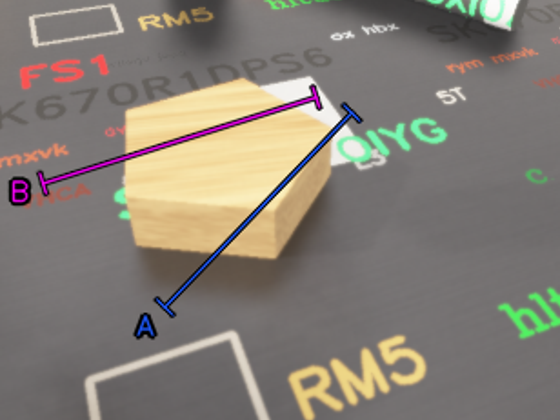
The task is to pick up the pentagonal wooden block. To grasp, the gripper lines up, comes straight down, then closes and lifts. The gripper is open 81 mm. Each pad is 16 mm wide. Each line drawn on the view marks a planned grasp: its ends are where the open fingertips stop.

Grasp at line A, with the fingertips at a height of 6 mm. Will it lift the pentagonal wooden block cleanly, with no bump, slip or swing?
Yes.
